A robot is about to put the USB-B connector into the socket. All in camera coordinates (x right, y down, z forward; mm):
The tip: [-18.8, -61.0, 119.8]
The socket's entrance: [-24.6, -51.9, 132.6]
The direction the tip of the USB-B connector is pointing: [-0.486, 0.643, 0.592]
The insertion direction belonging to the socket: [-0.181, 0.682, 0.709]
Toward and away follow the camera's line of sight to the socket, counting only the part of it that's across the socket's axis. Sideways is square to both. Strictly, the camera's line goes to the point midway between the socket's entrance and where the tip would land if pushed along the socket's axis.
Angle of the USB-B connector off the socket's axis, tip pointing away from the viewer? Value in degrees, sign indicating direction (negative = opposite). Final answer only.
-1
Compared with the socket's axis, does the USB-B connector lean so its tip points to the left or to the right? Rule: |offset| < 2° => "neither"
Left
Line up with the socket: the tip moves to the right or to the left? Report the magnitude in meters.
0.0027 m left
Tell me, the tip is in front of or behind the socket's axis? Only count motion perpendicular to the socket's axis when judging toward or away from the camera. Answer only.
In front
